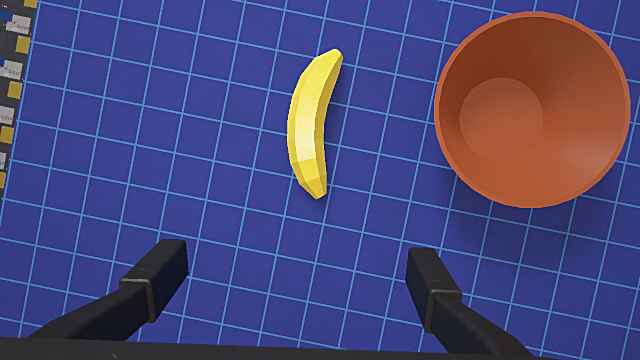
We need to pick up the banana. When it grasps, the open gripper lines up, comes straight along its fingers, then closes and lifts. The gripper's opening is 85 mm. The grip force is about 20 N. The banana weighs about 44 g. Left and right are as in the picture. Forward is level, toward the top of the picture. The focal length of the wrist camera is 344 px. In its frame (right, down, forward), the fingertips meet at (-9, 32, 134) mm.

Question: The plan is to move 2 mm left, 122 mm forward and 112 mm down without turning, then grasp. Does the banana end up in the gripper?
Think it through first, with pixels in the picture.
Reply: Open fingertips: (245, 46) and (365, 49)
Their height above the table: 34 mm
Way in: clear.
Between the pads: nothing. They close 14 mm short of it.
Answer: No

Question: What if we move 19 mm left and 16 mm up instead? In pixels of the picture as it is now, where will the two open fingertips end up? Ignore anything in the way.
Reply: (114, 268) and (360, 277)

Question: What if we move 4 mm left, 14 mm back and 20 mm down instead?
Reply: (197, 276) and (387, 283)

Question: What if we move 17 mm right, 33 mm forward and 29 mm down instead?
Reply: (247, 172) and (427, 178)
